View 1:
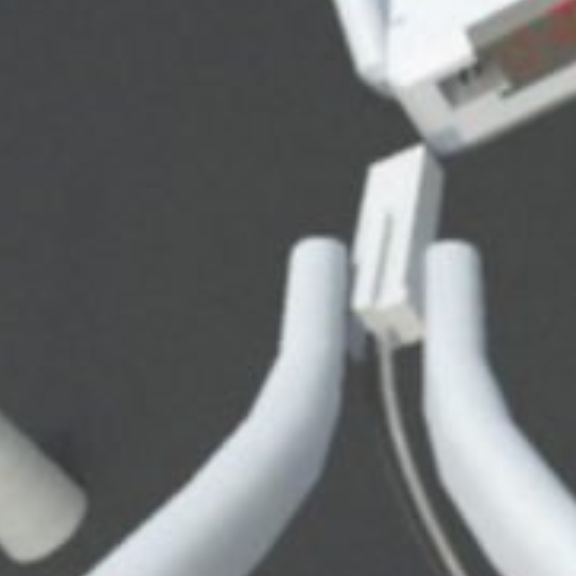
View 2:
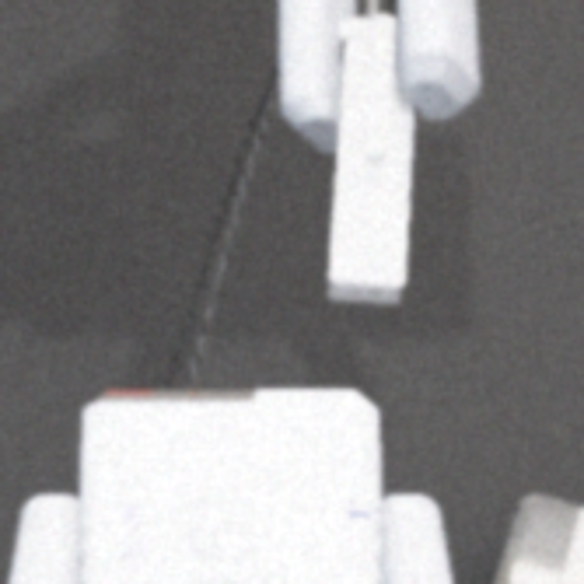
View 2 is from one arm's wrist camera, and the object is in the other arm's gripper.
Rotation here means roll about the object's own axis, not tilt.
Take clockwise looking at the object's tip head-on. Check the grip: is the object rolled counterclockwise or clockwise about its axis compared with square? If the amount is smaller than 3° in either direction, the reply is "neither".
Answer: Clockwise
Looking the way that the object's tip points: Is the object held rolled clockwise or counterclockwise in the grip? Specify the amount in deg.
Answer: 31° counterclockwise
